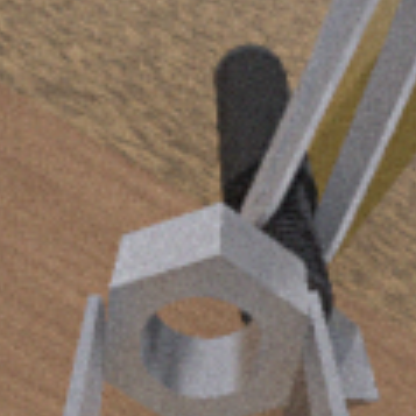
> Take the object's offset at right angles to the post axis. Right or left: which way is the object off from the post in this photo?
It's off to the left.
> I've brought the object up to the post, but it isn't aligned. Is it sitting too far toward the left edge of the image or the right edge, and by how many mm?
The left edge, 18 mm
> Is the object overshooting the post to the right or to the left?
left
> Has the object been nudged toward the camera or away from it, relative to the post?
Toward it
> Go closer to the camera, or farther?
Farther.
